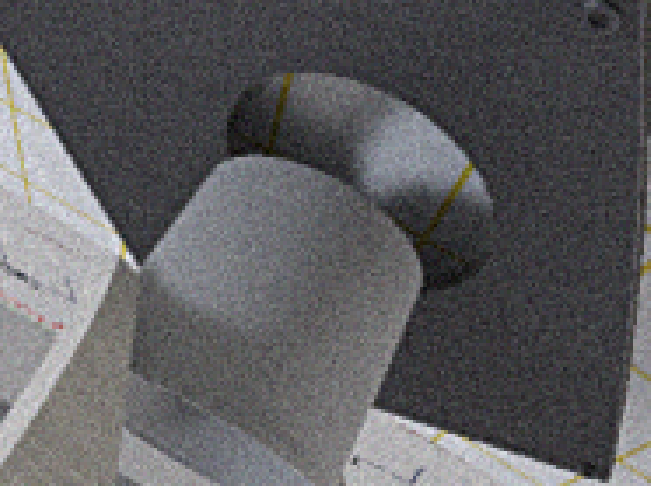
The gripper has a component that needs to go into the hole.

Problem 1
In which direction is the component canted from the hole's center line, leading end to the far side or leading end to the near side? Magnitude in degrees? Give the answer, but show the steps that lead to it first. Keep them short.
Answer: If it were straight, the component would be seen about 58° from end-on
It's seen about 62° from end-on
Its tail end leans 62 - 58 = 4° to the far side, so its leading end points to the near side
So: Near side, 4°
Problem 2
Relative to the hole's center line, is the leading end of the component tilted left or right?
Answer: Left
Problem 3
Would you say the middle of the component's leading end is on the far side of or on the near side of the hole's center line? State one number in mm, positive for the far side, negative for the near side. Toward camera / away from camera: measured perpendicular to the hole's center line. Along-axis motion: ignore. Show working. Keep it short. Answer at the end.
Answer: Leading end at (311, 238), hole at (354, 192)
Gap along the axis ≈ 2.2 mm
Pushed straight in, it lands at (316, 231)
Its miss has a component of 53.1 px to the far side
Scale that way ≈ 2.85 px/mm
Offset = 53.1 / 2.85 = 18.6 mm
So: 18.6
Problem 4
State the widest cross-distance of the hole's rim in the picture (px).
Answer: 297 px
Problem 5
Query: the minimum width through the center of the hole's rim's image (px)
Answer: 177 px
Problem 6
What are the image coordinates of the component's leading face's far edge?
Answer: (285, 280)
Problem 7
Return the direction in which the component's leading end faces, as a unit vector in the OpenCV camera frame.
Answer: [0.48, -0.81, 0.35]
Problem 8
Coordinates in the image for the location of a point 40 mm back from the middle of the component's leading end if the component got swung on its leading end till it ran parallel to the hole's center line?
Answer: (210, 395)
